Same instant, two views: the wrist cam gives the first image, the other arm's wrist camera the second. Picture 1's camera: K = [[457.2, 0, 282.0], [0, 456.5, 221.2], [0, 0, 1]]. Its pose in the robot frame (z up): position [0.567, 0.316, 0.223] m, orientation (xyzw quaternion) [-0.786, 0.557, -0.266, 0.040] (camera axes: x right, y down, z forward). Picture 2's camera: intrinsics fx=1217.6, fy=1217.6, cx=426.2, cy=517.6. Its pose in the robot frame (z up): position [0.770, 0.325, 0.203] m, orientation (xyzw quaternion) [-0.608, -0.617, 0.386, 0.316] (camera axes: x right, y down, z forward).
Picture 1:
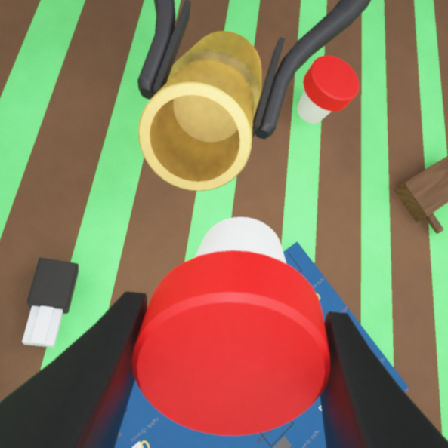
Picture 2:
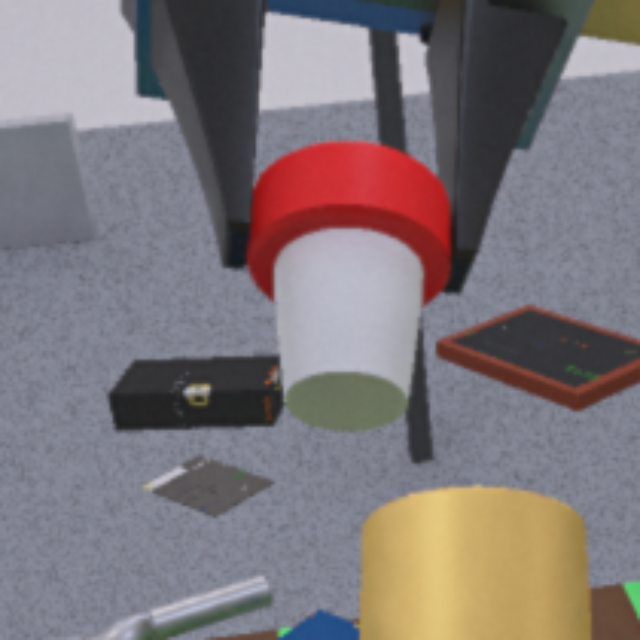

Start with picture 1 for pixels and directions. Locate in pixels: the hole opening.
(195, 140)

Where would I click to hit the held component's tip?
(241, 252)

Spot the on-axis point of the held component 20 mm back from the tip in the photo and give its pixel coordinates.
(237, 309)

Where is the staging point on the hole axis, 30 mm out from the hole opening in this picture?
(175, 184)

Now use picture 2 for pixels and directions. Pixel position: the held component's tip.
(346, 402)

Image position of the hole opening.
(473, 530)

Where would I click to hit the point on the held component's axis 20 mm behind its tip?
(348, 289)

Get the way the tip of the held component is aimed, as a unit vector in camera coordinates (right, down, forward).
[0.01, 0.92, -0.40]

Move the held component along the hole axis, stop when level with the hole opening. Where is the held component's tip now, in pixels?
(341, 564)

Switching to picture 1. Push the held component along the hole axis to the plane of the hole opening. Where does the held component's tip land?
(245, 204)

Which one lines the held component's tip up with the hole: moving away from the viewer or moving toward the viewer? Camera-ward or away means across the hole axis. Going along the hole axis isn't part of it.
Toward

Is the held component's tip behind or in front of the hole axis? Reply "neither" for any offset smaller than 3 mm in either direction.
Behind

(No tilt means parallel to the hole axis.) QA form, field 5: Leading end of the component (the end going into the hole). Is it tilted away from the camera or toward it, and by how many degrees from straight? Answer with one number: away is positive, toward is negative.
-2°

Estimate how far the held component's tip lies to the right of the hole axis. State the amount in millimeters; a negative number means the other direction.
+17

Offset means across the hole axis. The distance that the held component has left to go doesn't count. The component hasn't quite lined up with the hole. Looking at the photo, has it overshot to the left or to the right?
It has overshot to the right.

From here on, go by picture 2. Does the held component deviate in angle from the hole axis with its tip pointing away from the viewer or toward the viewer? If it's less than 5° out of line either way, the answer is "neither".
neither

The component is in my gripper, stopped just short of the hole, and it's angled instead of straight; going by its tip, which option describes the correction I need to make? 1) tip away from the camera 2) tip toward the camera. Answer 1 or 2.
1
